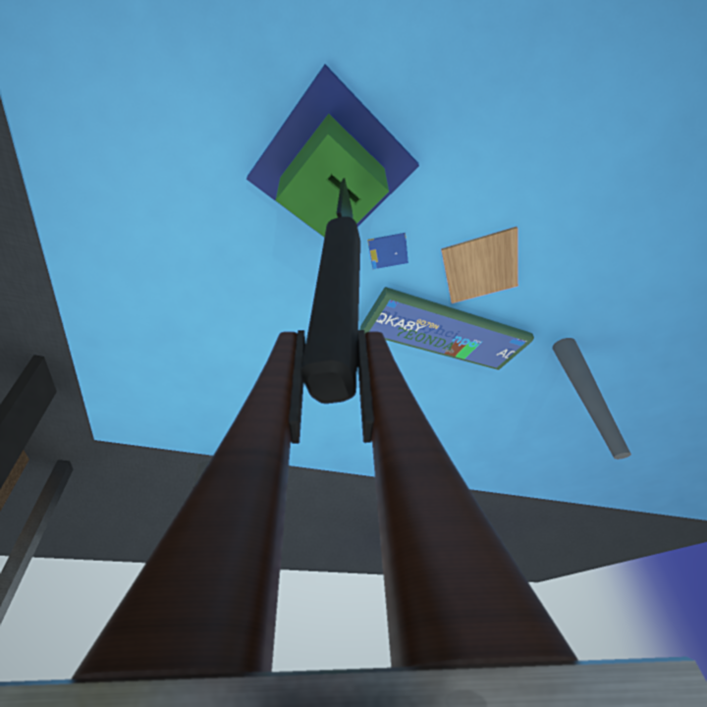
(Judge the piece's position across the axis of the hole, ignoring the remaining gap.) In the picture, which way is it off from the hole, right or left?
right

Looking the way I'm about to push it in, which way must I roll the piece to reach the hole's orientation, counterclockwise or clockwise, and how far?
Counterclockwise, 35°.

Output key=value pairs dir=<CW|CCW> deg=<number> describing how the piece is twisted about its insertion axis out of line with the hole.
dir=CW deg=35

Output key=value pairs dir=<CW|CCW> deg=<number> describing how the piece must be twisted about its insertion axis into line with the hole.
dir=CCW deg=35

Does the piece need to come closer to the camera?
No.

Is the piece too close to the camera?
Yes.

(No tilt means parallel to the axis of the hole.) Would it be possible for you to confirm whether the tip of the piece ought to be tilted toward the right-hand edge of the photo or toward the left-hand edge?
It ought to be tilted toward the left-hand edge.

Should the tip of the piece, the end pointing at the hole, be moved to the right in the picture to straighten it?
No

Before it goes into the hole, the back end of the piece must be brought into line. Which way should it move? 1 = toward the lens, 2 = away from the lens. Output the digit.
2

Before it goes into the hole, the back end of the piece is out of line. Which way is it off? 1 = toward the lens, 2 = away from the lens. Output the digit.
1

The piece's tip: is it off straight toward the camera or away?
Away, by 6°.

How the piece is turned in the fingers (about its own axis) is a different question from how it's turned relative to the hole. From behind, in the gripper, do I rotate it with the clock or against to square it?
with
